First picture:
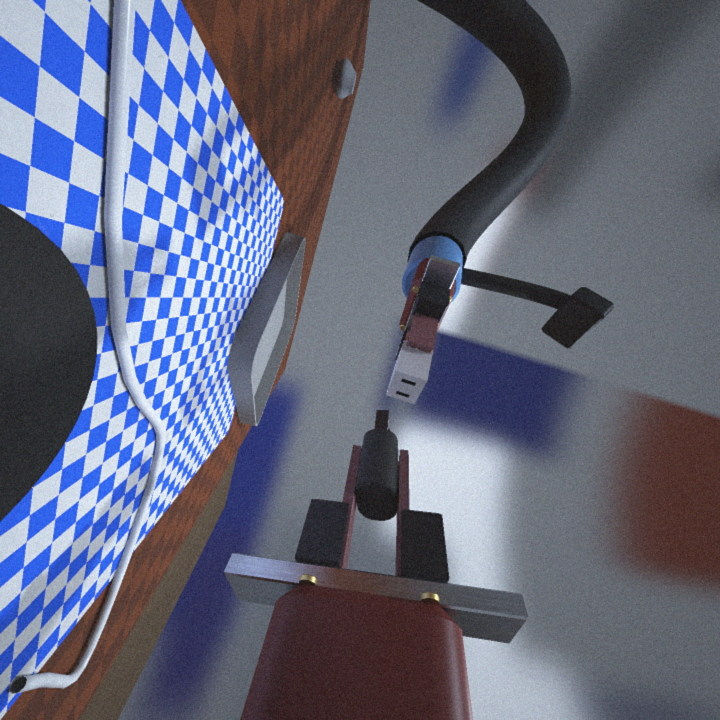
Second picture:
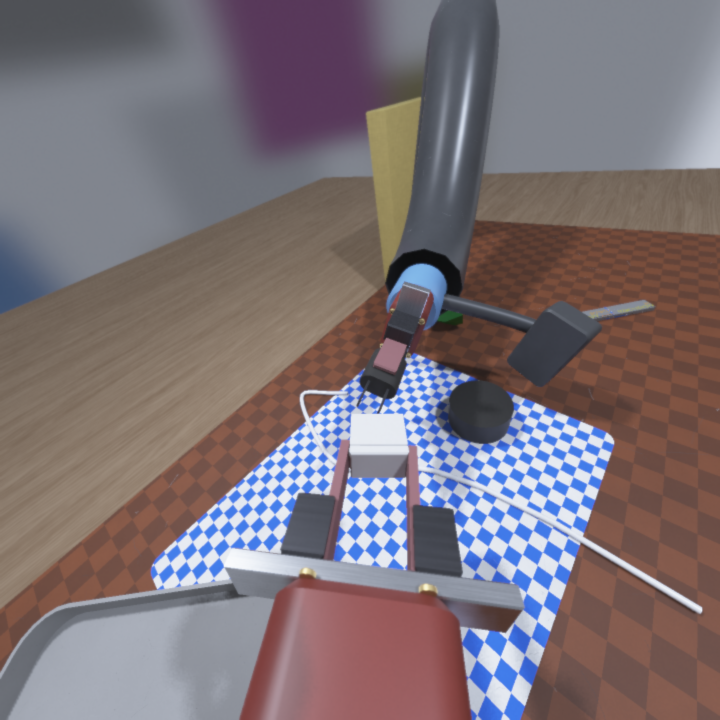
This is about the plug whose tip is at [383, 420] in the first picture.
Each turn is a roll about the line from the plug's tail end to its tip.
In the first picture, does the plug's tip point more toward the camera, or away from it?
Away

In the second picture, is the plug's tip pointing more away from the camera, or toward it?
Toward

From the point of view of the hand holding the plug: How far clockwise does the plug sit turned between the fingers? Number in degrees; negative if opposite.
-5

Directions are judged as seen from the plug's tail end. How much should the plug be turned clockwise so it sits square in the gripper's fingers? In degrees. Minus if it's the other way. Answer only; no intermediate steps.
5
